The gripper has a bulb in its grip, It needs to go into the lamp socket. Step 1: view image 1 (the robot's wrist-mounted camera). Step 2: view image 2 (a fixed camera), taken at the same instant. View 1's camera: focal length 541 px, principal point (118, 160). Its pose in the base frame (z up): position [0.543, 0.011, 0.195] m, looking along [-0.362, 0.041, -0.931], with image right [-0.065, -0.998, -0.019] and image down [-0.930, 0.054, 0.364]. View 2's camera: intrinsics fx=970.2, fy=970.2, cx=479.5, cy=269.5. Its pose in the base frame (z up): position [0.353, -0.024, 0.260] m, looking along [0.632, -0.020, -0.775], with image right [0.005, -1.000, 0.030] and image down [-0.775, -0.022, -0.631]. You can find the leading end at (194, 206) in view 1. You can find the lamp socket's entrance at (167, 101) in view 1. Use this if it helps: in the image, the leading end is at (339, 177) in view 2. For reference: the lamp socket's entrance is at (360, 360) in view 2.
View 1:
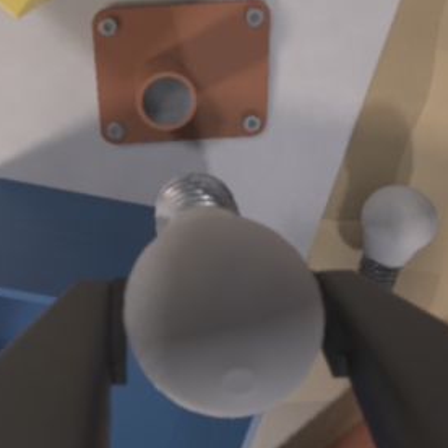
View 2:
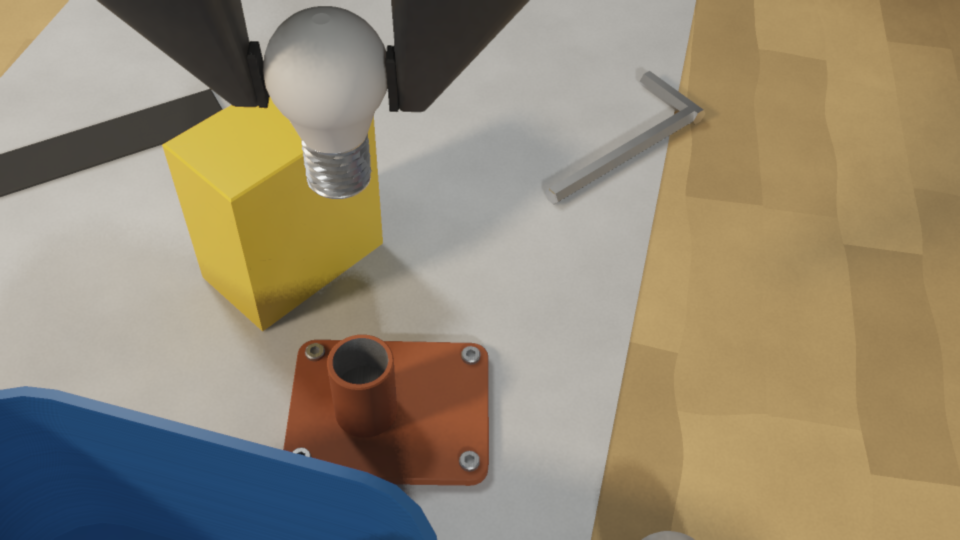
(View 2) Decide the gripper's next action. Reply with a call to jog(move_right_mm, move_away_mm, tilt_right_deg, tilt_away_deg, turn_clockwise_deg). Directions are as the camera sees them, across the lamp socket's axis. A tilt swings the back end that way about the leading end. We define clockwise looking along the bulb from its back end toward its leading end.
jog(-0.2, -0.2, 0, 0, 0)
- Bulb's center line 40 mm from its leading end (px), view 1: (236, 374)
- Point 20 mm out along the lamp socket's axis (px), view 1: (172, 121)
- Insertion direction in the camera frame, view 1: [0.02, -0.36, 0.93]
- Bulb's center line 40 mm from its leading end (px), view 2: (321, 23)
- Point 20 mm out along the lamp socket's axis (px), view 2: (355, 317)
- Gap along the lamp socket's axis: 0.070 m
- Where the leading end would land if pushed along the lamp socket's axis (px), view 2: (360, 360)
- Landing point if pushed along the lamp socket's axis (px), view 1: (167, 101)

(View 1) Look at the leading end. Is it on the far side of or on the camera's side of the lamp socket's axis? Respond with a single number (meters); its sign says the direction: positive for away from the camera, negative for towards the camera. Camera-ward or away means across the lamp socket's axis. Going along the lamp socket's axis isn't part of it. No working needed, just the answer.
0.000
